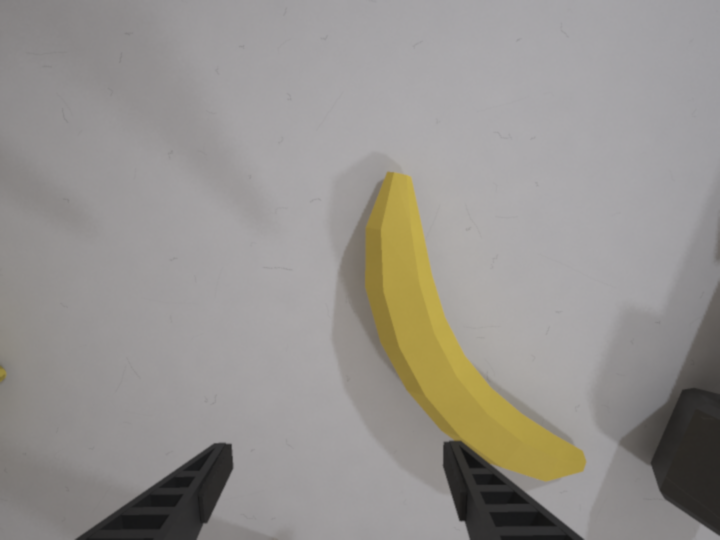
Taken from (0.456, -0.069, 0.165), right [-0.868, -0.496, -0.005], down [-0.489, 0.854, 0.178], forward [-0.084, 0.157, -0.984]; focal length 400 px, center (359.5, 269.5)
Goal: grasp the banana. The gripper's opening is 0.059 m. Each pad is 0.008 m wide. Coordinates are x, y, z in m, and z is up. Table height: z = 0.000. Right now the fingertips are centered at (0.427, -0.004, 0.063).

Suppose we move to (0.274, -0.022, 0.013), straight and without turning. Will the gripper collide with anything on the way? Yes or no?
Yes

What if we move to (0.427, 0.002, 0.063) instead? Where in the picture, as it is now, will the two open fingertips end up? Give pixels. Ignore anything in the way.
(223, 472) and (431, 470)
